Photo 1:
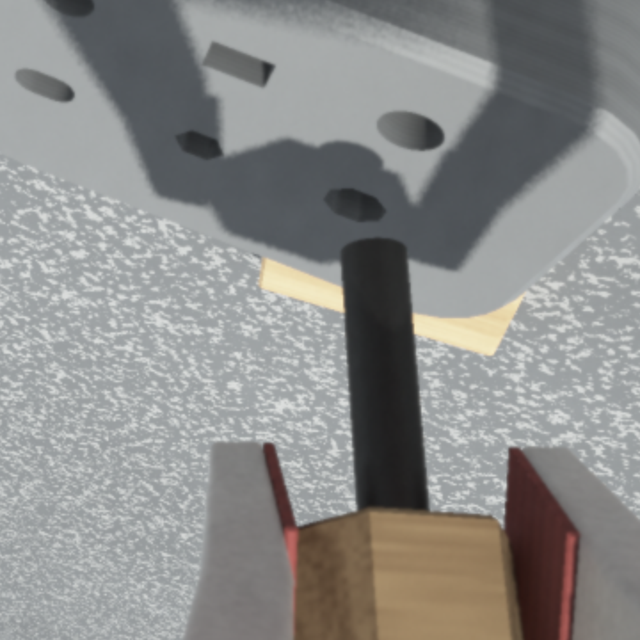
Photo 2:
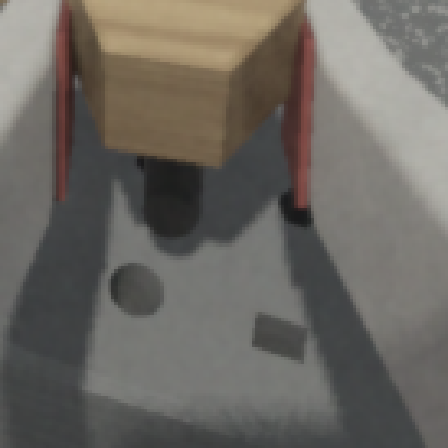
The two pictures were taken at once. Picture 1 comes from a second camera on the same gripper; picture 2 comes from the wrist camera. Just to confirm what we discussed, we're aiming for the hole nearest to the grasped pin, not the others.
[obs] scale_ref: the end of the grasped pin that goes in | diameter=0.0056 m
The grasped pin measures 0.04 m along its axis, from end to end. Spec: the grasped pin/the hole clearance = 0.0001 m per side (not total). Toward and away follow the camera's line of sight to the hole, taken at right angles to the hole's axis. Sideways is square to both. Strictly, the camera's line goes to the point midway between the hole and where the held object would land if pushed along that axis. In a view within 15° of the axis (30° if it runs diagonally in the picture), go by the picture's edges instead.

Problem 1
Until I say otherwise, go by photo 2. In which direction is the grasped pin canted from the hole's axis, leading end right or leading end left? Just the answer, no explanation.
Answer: right
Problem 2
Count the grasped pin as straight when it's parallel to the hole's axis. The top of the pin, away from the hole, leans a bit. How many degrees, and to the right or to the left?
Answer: 15.6° to the left
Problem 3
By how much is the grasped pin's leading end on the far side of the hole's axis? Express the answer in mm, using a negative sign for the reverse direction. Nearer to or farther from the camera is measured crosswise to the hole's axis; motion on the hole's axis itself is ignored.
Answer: 3.3
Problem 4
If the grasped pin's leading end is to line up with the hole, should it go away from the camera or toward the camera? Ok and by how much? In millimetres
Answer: toward, 3.3 mm
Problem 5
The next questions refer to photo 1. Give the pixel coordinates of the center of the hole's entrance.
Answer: [410, 131]
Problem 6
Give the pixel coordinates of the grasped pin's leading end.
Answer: [373, 251]
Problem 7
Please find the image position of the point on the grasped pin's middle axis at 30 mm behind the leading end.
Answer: [400, 612]
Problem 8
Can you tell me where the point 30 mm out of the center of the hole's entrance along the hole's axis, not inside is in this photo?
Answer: [320, 450]
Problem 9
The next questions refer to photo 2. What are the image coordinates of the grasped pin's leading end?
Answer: [171, 212]
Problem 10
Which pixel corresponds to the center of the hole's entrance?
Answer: [136, 289]
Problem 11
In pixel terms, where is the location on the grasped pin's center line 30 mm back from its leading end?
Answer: [181, 40]
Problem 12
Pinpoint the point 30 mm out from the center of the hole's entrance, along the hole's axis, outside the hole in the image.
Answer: [246, 154]
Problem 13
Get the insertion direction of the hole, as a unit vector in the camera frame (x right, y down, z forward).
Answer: [-0.30, 0.55, 0.78]
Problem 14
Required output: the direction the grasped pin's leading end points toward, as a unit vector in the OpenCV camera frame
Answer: [0.01, 0.60, 0.80]
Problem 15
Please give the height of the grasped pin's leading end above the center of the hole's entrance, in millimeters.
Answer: 10.2 mm
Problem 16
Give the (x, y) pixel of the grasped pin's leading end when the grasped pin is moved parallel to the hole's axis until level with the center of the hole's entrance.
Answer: [138, 255]
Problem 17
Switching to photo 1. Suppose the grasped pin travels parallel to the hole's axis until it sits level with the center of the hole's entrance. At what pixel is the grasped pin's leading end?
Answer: [401, 153]
